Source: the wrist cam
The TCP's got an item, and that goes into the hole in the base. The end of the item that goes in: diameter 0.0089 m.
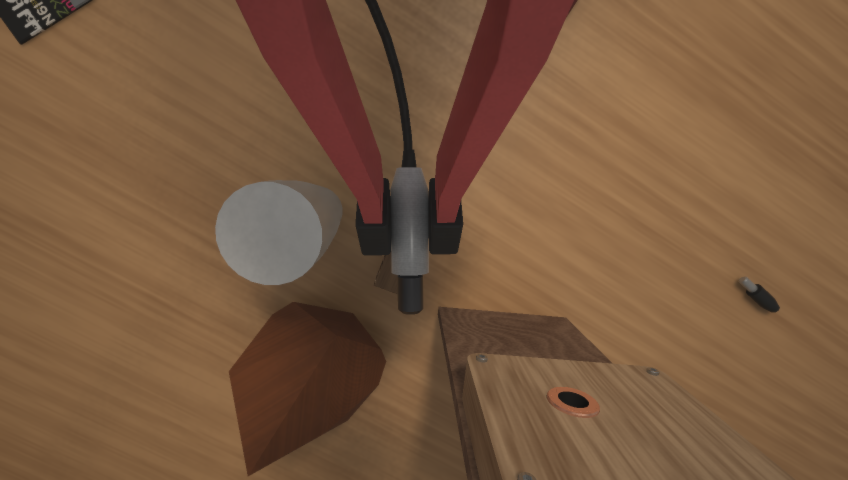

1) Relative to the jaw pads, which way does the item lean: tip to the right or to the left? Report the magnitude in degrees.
0.0°

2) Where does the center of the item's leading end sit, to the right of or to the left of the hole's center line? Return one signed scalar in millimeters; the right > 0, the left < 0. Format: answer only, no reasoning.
-56.3

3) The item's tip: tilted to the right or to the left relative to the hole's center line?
right

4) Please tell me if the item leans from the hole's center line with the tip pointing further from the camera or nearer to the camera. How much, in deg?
nearer, 2.3°

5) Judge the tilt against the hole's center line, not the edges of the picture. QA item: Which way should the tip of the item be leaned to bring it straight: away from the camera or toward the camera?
The tip should be leaned 2.3° away from the camera.

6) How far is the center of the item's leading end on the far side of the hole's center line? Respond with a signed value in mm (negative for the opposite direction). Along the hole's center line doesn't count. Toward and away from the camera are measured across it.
+5.0

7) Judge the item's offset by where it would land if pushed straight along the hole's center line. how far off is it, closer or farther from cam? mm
farther, 5.0 mm
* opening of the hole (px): [573, 399]
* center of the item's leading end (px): [410, 312]
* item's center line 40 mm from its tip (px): [409, 195]
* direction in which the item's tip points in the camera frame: [0.01, 0.99, 0.10]
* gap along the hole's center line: 17.7 mm
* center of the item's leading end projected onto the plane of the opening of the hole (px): [405, 359]
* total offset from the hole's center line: 56.5 mm
